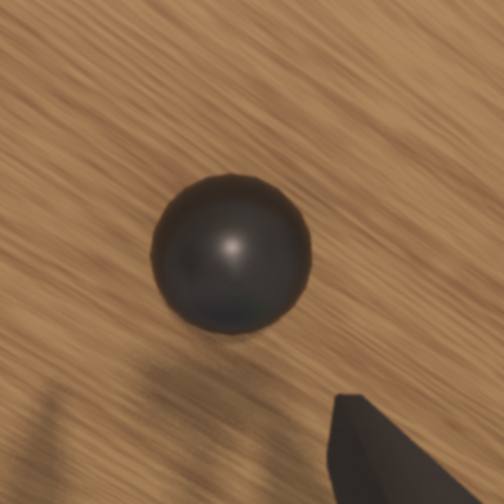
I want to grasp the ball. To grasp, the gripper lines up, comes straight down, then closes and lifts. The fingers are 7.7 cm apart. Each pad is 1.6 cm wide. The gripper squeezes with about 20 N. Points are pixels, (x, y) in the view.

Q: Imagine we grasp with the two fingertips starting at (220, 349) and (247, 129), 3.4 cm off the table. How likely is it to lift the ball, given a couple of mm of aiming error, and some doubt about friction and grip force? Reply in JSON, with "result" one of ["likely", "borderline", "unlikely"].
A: {"result": "borderline"}
